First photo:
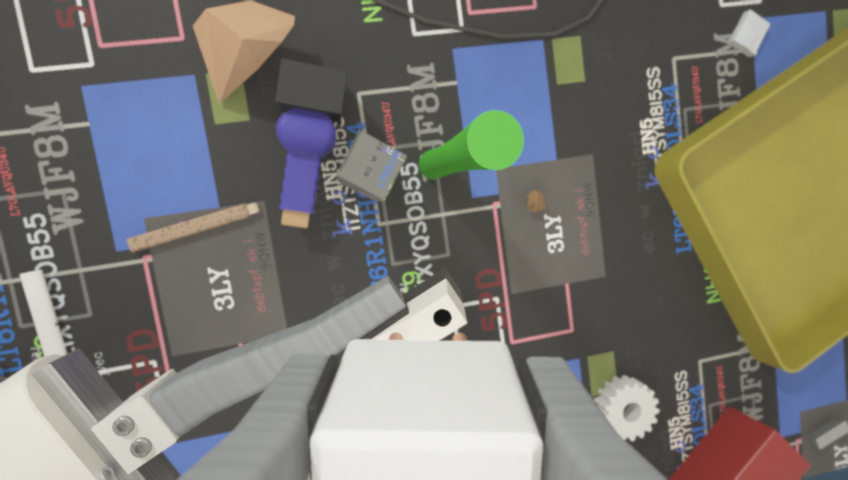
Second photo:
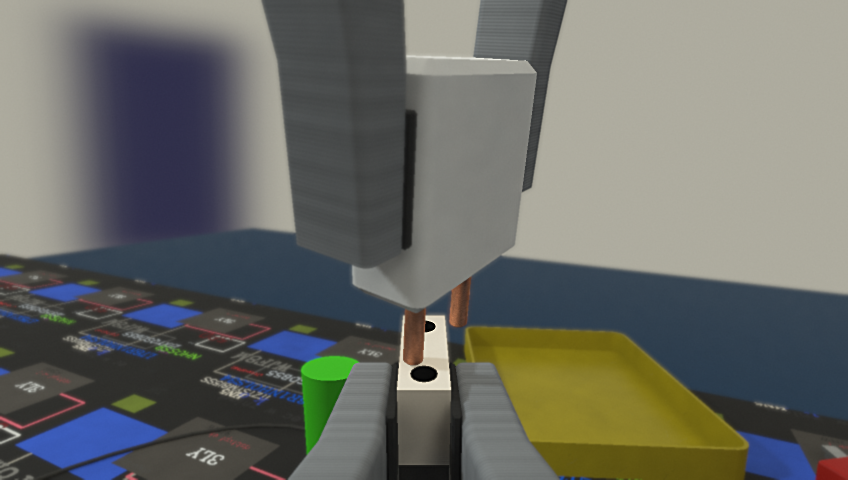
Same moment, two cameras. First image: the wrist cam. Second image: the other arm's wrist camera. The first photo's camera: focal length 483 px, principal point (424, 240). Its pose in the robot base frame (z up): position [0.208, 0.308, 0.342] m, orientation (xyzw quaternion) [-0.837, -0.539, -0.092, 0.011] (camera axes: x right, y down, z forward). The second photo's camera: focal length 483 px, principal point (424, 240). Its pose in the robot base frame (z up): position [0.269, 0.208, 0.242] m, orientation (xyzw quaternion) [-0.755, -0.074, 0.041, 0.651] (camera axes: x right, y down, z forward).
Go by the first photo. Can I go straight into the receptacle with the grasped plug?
Not yet. Tilt the grasped plug's tail end 3.0° toward the camera, pivoting on its tip. Roll it 34.1° counterclockwise, as seen from its tail end. Move the grasped plug 4 mm left and 1 mm toward the camera. Then push it straight in.

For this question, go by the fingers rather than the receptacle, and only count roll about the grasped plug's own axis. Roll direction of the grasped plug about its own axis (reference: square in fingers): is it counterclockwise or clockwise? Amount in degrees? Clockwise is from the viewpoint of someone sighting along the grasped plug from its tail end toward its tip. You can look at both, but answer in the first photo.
0.0°

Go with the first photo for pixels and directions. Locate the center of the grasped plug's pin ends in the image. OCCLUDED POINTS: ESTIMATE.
(427, 338)

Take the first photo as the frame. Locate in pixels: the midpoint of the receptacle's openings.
(415, 334)

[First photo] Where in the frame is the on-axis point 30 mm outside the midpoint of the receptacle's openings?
(410, 379)

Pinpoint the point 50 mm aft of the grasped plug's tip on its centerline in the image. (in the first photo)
(426, 443)

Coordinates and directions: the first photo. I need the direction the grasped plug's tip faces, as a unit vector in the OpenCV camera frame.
[0.01, -0.22, 0.98]

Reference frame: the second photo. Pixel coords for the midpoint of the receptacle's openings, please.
(424, 348)

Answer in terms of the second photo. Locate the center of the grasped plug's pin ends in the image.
(436, 341)

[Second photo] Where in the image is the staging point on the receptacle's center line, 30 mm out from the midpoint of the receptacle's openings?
(424, 220)

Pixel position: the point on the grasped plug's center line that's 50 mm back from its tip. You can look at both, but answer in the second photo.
(452, 118)

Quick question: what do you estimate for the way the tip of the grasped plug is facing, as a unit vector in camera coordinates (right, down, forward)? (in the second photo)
[-0.05, 0.93, 0.37]

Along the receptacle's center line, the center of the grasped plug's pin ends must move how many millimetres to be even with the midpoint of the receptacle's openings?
0 mm

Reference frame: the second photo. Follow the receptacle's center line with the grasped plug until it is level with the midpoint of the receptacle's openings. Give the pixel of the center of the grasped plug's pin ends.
(436, 342)

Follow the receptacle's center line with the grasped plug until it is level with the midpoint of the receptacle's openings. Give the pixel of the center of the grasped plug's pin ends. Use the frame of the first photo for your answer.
(427, 338)

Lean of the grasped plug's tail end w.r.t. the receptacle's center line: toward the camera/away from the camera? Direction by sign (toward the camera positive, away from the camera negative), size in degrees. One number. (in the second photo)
1.2

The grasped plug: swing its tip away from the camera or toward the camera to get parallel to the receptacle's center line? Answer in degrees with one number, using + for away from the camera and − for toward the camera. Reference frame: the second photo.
-1.2
